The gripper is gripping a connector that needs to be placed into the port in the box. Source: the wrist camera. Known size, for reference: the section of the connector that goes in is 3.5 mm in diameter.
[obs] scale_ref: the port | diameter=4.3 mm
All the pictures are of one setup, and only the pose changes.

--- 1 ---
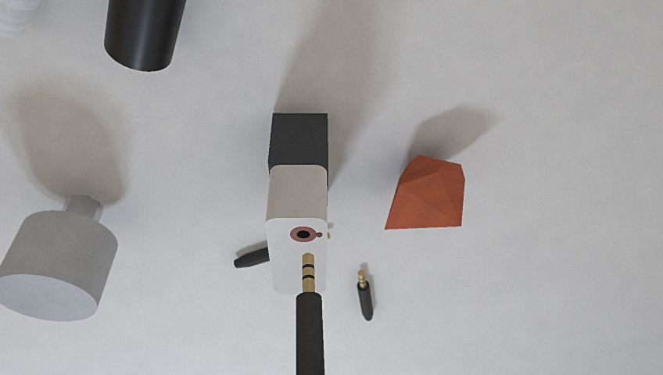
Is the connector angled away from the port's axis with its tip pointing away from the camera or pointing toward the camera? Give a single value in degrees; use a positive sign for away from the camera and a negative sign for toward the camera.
0
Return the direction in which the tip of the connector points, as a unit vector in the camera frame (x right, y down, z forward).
[-0.05, -0.75, 0.66]

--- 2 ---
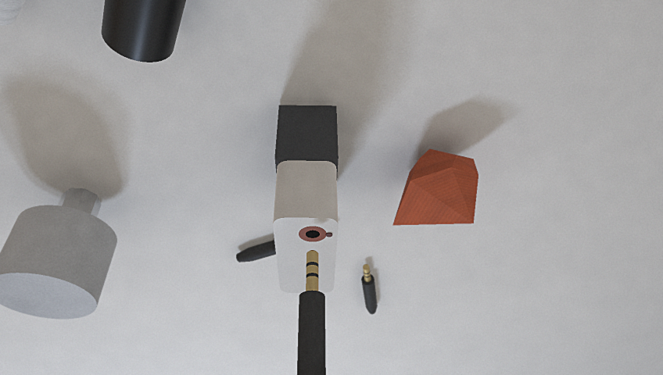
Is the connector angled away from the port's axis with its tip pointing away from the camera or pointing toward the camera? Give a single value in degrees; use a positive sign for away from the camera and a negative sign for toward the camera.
0
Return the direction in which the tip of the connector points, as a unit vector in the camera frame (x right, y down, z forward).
[-0.02, -0.77, 0.64]

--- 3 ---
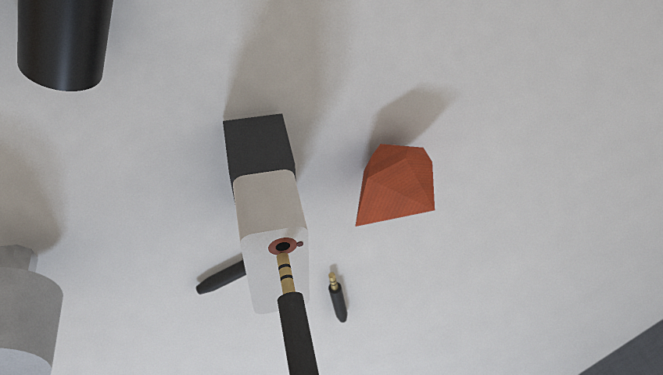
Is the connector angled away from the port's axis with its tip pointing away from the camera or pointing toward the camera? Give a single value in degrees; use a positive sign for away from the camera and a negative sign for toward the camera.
-2
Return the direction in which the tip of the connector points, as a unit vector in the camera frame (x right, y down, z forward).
[-0.22, -0.76, 0.61]

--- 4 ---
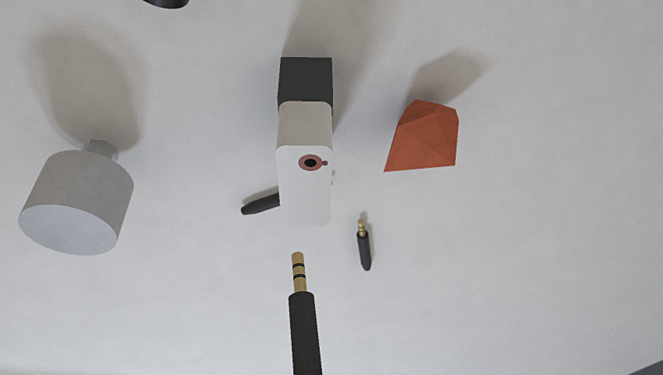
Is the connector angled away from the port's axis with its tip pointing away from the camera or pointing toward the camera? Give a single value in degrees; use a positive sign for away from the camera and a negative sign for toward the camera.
1
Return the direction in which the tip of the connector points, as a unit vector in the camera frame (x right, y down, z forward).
[-0.12, -0.76, 0.64]

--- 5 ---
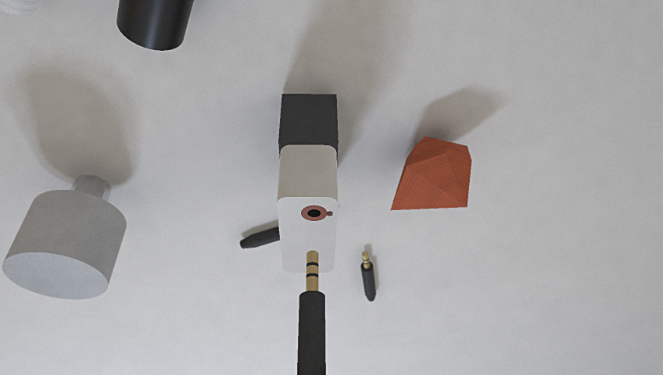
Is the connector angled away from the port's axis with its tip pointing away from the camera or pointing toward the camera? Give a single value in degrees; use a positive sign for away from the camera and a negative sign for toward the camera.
0
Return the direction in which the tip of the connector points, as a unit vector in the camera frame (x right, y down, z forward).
[-0.02, -0.77, 0.64]

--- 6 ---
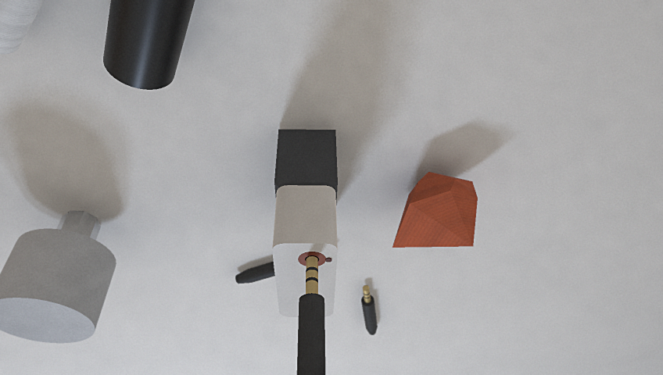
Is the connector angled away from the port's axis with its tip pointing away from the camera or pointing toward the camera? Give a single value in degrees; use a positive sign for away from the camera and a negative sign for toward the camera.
3
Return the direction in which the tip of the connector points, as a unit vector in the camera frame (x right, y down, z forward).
[-0.02, -0.71, 0.70]

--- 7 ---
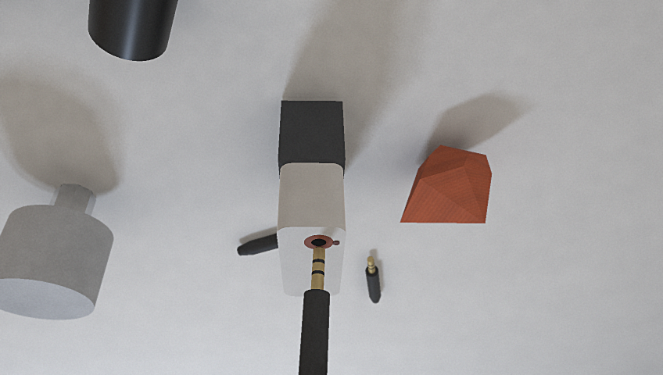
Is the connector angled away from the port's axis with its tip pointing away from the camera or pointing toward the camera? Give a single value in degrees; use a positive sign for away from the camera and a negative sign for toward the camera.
0
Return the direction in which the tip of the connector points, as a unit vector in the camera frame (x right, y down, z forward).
[0.03, -0.81, 0.59]

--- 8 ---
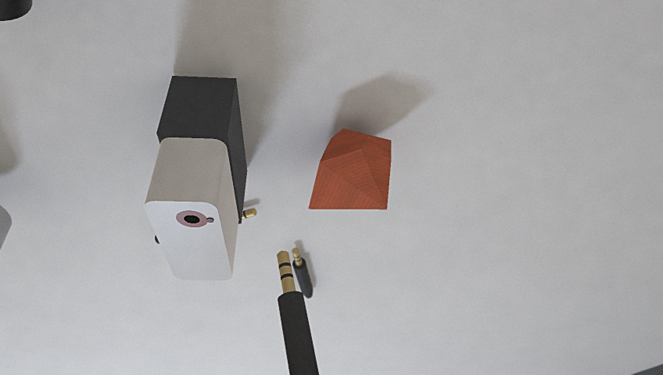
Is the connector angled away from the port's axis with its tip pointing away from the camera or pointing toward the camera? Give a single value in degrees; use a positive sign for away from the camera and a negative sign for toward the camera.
3
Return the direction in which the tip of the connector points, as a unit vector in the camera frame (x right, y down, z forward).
[-0.22, -0.78, 0.59]
